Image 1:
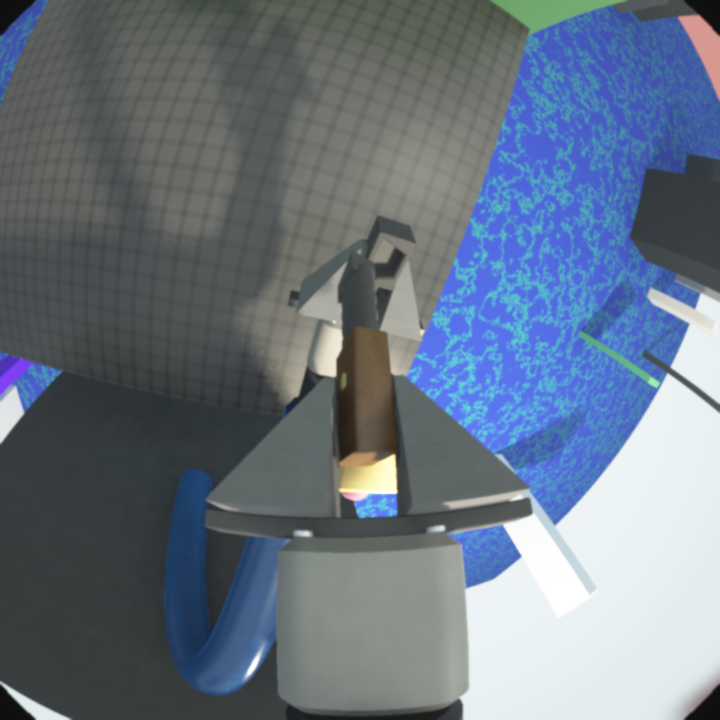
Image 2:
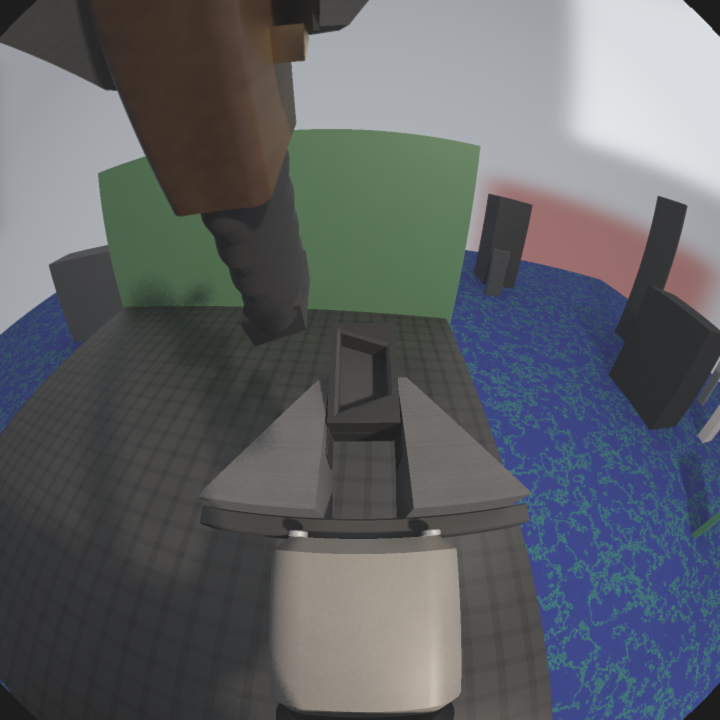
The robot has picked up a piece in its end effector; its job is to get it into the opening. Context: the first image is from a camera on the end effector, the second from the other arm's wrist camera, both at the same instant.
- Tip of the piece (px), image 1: (356, 270)
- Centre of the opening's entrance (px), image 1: (386, 263)
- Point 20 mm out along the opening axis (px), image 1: (390, 284)
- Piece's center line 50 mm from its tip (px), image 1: (360, 362)
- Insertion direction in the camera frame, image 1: [-0.02, -0.79, 0.61]
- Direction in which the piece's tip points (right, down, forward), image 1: [-0.04, -0.87, 0.49]
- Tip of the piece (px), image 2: (284, 305)
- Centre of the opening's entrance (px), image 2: (363, 368)
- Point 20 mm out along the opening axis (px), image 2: (362, 332)
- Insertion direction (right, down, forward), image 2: [0.01, 0.48, 0.87]
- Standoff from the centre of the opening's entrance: 24.2 mm
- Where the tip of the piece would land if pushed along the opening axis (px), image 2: (301, 352)
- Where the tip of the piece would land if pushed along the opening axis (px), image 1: (356, 245)

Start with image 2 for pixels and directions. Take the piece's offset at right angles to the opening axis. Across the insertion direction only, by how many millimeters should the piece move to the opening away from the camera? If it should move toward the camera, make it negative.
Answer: -10.1 mm

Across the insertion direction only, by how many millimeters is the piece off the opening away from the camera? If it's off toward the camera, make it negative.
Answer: +10.1 mm

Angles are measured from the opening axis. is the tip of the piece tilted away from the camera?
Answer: yes

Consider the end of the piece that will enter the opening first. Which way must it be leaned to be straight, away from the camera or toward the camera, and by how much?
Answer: Toward the camera, 8°

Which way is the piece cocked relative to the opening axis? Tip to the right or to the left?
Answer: Left

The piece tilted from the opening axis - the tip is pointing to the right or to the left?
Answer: Left

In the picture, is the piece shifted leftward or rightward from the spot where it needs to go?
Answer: It's shifted leftward.

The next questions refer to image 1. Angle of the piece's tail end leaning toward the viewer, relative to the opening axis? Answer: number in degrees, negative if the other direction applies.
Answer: -8

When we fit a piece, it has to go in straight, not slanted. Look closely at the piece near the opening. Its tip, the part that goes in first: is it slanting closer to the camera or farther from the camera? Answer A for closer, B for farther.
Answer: A

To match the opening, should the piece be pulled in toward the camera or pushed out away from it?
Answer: Pushed out

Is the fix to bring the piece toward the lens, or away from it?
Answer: Away from the lens, 13.9 mm.
